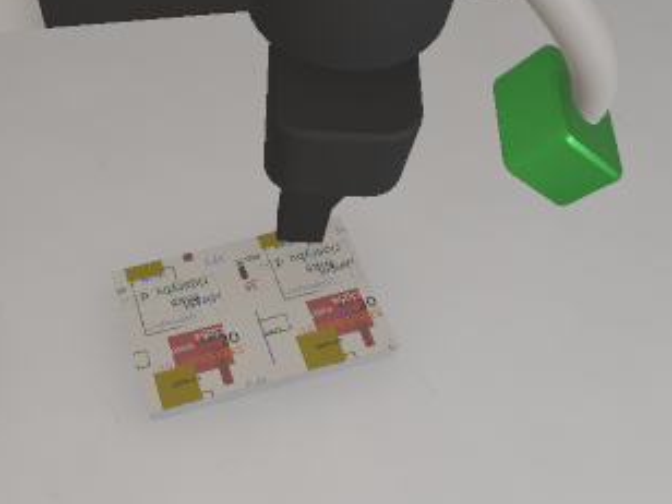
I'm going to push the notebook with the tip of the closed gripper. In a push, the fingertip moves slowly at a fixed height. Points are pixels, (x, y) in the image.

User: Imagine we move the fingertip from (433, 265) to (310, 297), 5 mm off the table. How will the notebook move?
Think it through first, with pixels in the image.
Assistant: In the image, it goes mostly left.
The center of mass is at (250, 313).
The push's line passes through the center of mass.
Pushing left, through the center of mass, slides it with almost no turn.
Answer: It slides along with almost no turn.
